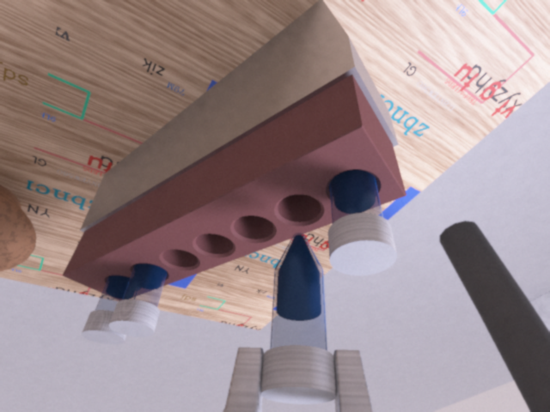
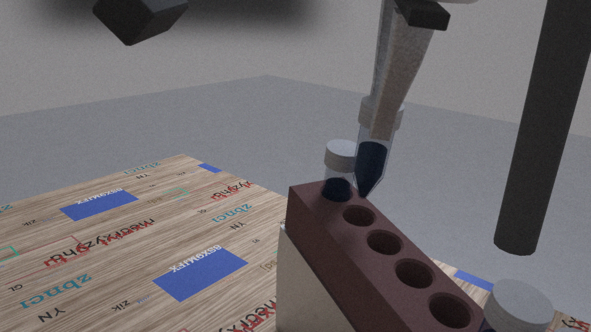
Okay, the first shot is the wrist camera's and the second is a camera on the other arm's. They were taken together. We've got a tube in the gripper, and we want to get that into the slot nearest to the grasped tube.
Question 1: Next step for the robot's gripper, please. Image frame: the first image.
It's lined up and straight, so slide it straight in.
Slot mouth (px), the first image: (299, 211)
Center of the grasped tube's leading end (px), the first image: (299, 235)
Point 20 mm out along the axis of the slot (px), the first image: (299, 248)
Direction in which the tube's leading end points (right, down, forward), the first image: [0.04, -0.76, 0.65]
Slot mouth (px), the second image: (358, 215)
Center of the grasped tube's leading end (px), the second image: (362, 196)
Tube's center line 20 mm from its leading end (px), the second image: (368, 168)
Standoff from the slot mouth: 13.9 mm
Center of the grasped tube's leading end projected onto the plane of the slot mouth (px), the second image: (358, 215)
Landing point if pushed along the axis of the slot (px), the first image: (299, 210)
